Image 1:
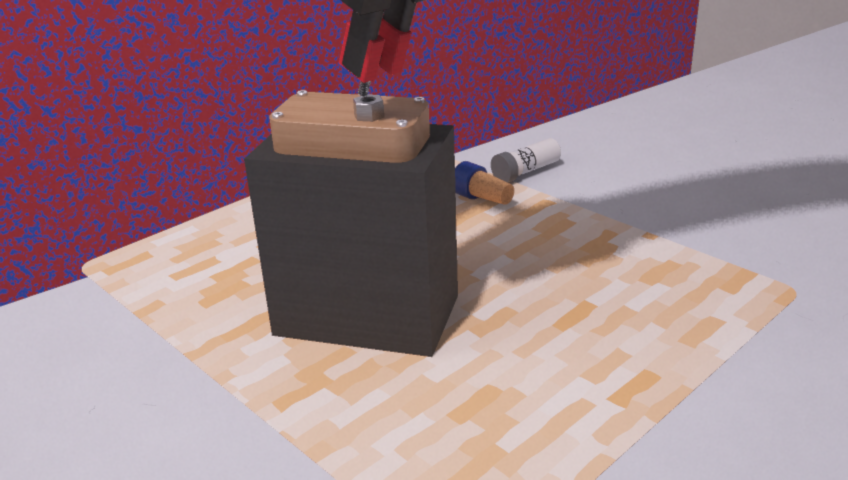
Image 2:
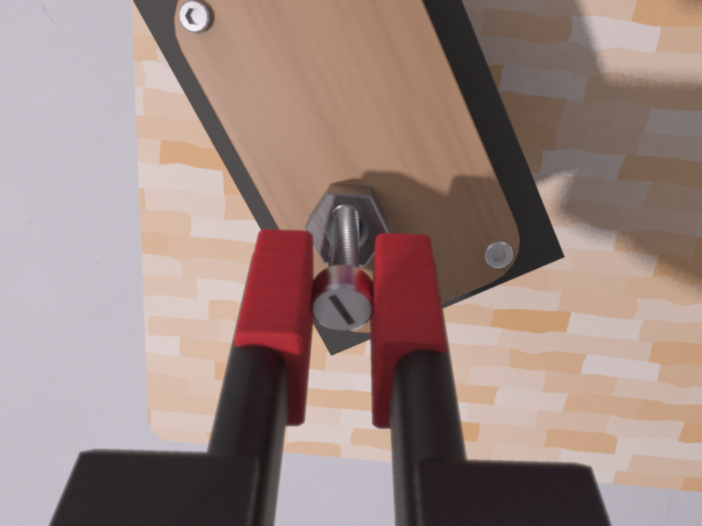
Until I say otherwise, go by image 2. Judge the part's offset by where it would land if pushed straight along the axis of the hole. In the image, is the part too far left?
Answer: Yes
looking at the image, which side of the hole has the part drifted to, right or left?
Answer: left
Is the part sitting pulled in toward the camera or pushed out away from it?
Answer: Pulled in toward the camera, 3.3 mm.
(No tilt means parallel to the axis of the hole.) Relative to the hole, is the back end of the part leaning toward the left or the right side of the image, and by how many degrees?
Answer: Toward the right side, 5.8 degrees
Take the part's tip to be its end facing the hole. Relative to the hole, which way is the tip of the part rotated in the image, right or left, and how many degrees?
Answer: Left, 5.8 degrees
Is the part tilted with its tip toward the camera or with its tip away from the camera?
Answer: It's tilted 19.6° with its tip toward the camera.
